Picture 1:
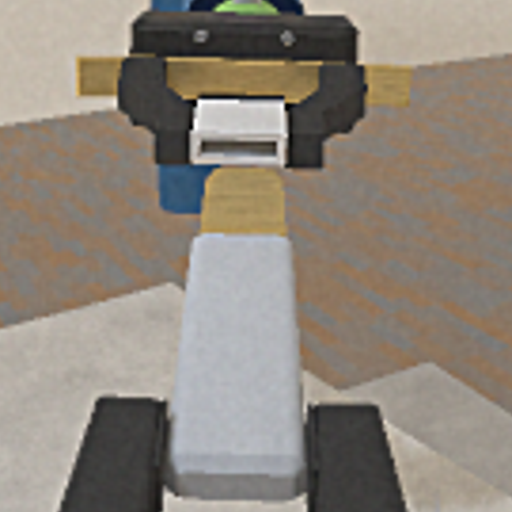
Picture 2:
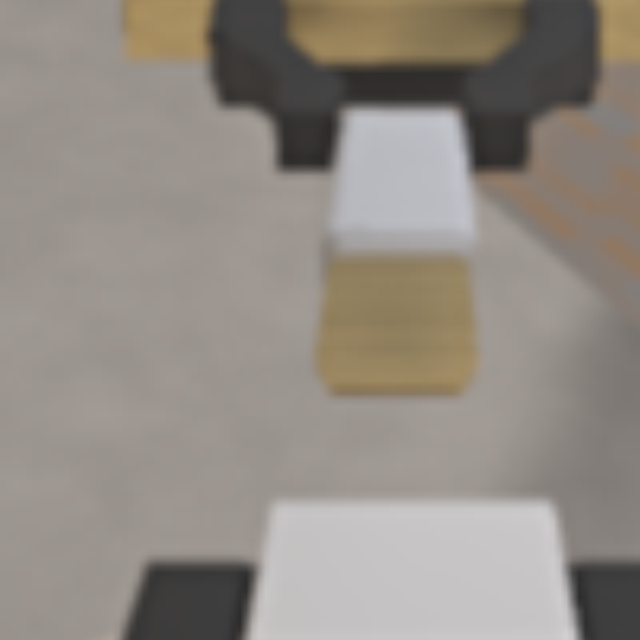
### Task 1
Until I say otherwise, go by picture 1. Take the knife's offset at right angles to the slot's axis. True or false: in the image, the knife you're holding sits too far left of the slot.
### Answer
False

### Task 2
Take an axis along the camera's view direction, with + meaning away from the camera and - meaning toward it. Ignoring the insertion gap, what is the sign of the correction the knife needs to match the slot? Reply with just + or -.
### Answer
+
